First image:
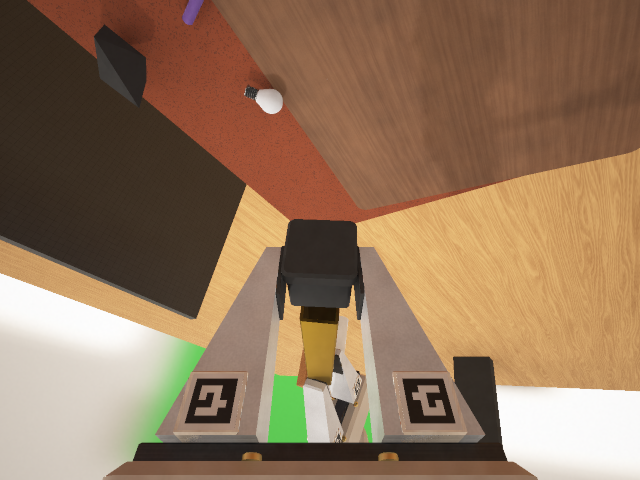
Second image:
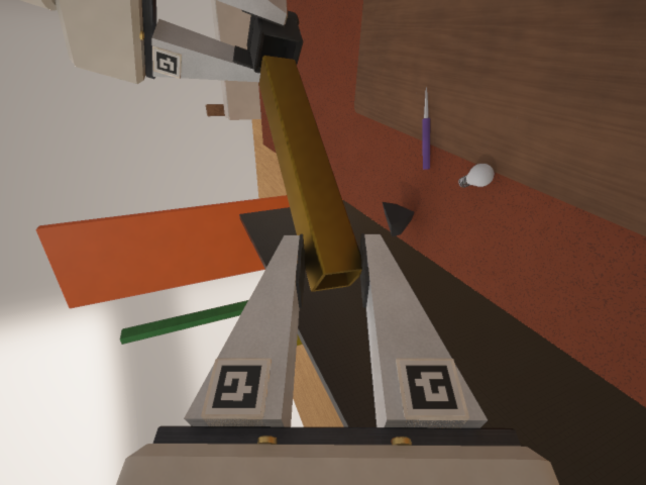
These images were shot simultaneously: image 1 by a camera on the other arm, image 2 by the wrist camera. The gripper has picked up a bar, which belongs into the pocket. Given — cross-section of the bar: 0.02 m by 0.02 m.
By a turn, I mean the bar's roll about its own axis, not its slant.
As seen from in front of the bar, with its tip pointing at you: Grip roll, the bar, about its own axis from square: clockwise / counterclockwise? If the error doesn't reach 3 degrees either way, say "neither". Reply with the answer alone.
Counterclockwise
